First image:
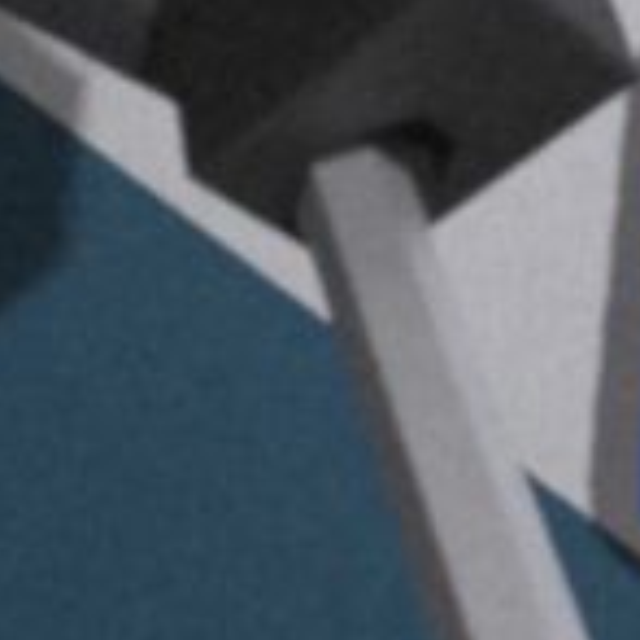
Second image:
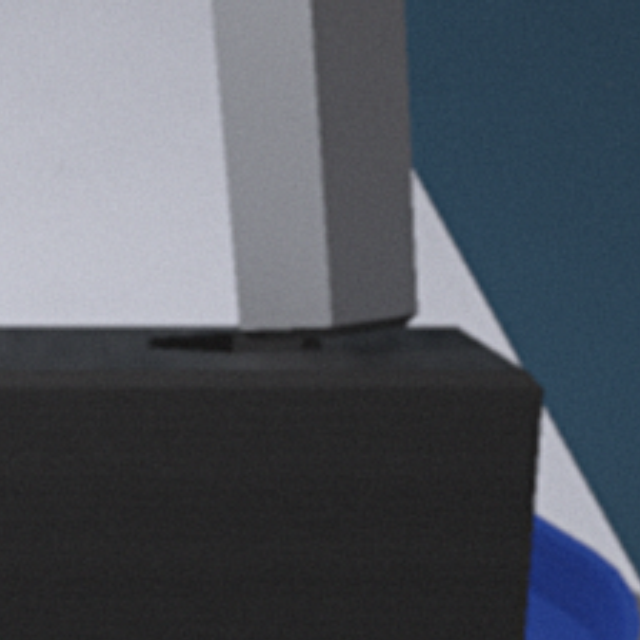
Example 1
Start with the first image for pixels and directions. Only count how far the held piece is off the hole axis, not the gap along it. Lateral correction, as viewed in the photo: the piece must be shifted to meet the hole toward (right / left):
Right
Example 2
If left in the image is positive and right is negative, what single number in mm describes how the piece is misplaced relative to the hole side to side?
+4.7 mm
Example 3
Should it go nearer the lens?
Yes
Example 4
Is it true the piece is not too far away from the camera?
No
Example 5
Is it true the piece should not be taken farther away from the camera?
Yes
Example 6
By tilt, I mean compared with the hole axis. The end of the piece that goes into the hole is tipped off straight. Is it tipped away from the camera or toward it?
away
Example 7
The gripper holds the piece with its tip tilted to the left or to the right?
The tip is tilted to the left.
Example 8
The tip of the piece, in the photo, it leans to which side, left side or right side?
left
